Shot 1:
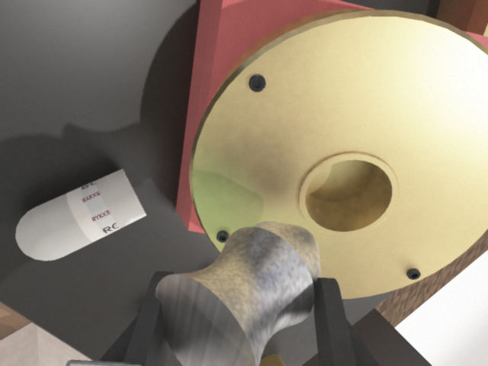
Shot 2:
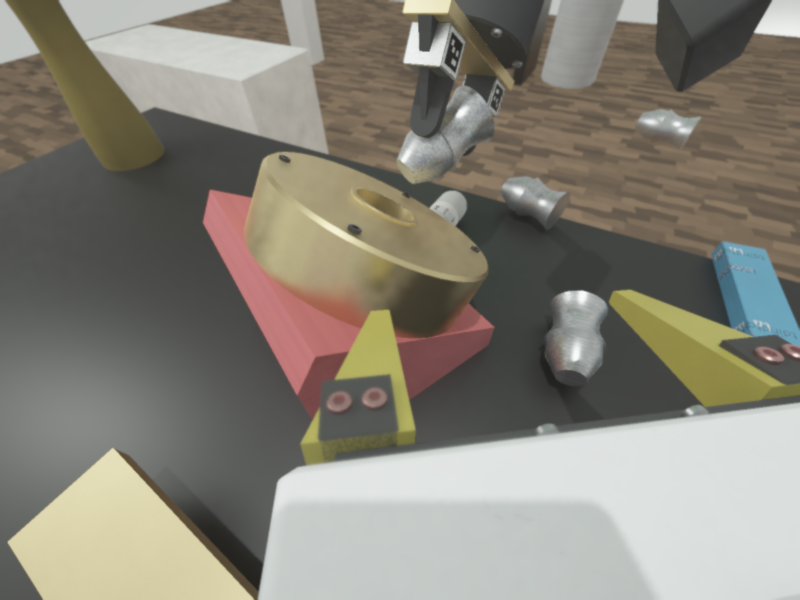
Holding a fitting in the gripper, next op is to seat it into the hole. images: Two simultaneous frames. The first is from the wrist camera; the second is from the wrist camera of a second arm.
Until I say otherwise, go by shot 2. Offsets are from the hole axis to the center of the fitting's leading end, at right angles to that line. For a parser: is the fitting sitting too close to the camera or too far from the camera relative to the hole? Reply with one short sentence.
It is too far from the camera.

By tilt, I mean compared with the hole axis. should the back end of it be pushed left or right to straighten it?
left

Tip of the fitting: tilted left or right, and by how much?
Left by 24°

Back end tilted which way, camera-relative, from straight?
Away from the camera.

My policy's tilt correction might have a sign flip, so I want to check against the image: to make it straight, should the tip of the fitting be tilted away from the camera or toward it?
The tip should be tilted away from the camera.

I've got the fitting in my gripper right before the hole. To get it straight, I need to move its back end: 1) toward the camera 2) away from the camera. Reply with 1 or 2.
1

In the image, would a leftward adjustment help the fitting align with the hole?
Yes

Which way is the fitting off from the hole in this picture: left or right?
right
